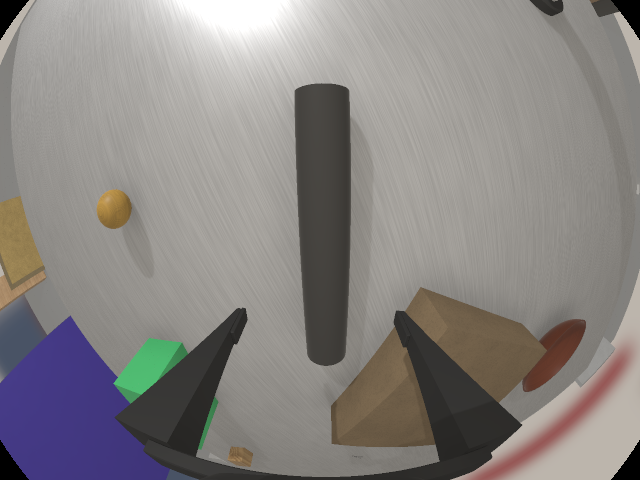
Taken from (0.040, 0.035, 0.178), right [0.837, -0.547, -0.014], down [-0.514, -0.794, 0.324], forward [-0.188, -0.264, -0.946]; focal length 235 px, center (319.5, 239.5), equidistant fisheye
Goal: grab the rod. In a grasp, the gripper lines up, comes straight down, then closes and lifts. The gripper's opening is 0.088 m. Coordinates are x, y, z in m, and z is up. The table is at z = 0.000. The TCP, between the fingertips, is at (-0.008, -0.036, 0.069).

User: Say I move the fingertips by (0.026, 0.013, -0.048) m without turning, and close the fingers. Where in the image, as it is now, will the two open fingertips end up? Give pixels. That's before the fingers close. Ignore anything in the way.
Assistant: (280, 246) and (400, 248)

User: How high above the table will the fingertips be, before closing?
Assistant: 0.021 m

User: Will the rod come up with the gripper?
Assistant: Yes

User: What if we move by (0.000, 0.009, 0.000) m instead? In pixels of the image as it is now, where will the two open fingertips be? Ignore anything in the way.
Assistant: (236, 302) and (388, 306)

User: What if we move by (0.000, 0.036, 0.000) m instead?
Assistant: (207, 267) and (366, 272)

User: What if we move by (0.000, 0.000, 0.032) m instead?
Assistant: (230, 351) and (409, 354)

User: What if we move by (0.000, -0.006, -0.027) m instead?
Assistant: (263, 297) and (388, 299)

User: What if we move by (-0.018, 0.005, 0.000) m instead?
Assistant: (222, 319) and (365, 325)

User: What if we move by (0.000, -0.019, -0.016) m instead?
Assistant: (271, 319) and (399, 319)

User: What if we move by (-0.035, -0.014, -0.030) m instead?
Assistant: (237, 320) and (350, 325)

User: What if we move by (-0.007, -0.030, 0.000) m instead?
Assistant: (269, 348) and (401, 348)
